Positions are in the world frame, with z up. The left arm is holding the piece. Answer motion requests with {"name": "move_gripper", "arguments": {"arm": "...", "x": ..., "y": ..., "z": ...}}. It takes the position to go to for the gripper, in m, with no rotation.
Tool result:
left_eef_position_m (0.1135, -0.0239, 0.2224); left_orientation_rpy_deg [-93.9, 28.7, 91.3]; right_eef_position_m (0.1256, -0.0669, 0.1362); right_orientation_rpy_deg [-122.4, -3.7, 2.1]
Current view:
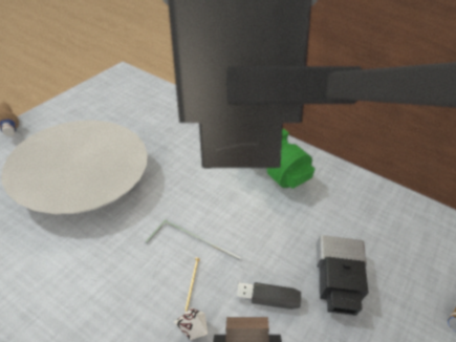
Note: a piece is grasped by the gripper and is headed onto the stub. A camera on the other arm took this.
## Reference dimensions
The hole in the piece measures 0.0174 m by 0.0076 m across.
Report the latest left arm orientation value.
[-93.9, 28.7, 91.3]
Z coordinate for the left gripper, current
0.2224 m
